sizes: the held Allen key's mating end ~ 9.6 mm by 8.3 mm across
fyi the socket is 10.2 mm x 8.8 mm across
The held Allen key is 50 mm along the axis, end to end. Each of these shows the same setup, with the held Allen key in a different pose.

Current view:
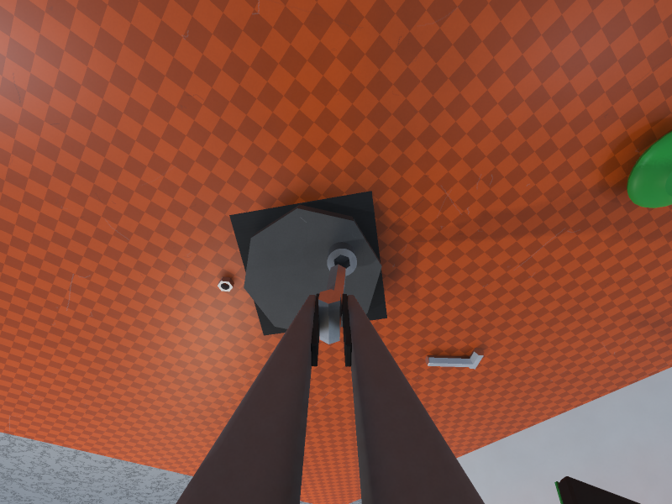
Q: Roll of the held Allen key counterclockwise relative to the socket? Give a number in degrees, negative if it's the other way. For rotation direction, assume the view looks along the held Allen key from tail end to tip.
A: -9.8
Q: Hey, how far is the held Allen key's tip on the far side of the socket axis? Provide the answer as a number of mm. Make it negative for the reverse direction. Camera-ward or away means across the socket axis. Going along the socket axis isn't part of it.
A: 1.3
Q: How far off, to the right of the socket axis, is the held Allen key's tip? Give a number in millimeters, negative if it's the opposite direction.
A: -2.4
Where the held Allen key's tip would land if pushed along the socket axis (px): (338, 265)
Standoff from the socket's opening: 9.2 mm

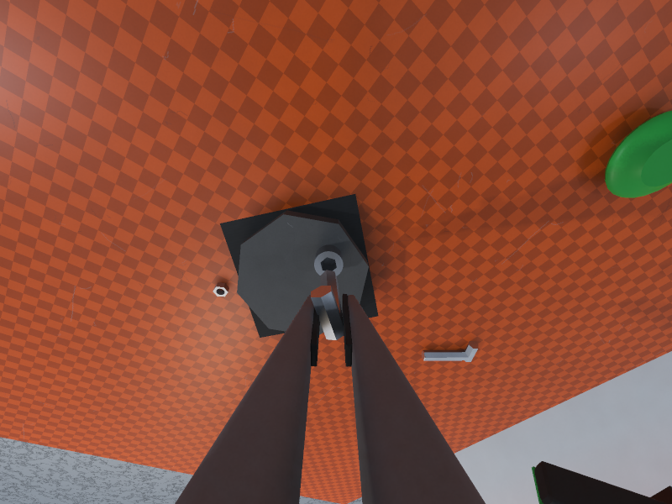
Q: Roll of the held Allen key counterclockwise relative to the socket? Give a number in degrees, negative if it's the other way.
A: 4.8
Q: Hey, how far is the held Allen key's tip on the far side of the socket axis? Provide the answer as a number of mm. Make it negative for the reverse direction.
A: 1.5
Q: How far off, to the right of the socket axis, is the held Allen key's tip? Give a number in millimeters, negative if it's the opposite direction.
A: 0.3
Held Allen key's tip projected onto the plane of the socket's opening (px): (329, 267)
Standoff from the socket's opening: 14.1 mm

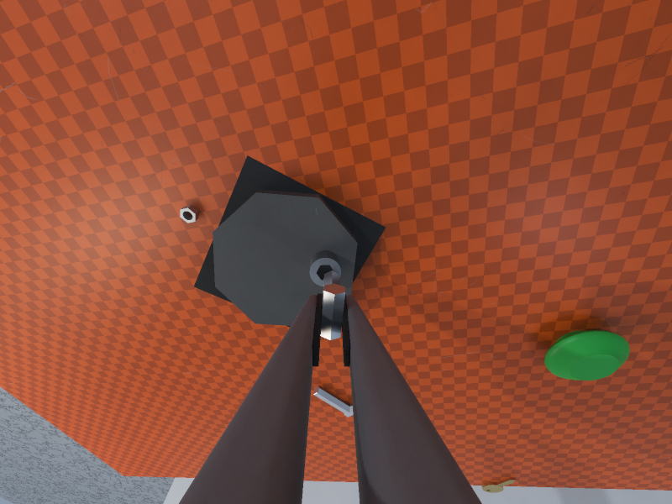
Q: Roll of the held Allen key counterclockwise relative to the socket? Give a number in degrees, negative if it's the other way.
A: 22.9
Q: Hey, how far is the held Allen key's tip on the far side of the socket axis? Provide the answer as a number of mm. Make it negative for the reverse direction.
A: 3.4
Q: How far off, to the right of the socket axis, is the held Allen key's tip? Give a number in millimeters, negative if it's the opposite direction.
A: 3.2
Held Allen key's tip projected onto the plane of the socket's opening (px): (331, 277)
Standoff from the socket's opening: 0.3 mm

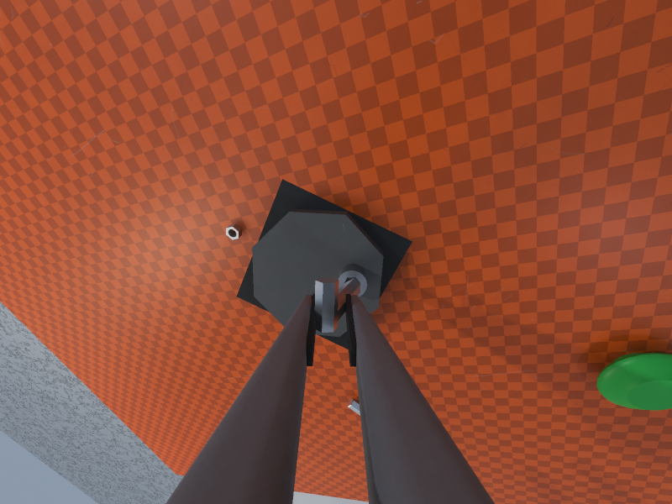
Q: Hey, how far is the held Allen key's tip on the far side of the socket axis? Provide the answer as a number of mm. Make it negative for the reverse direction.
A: -2.5
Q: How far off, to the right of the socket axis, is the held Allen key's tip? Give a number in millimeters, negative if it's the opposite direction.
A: 0.9
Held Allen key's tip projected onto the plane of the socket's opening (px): (353, 280)
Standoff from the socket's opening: 9.3 mm

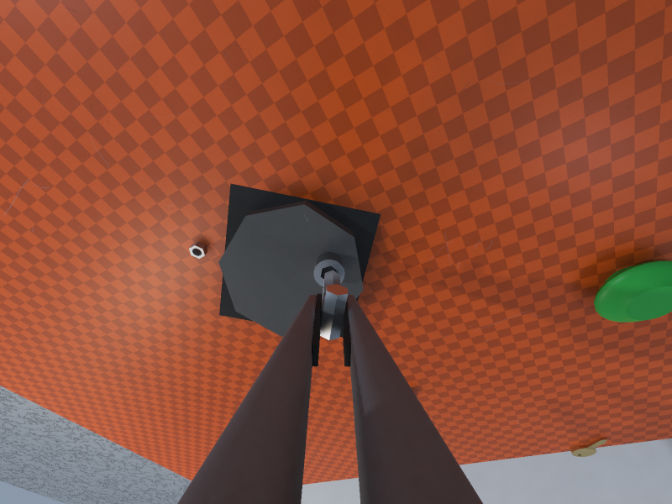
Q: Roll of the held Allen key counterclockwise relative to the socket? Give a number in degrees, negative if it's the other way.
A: 3.0
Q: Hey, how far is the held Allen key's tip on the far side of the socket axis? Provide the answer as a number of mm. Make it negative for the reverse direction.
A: 1.3
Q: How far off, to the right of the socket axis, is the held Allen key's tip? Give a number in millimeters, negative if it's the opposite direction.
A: 1.5
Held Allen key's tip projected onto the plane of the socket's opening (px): (331, 276)
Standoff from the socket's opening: 1.8 mm
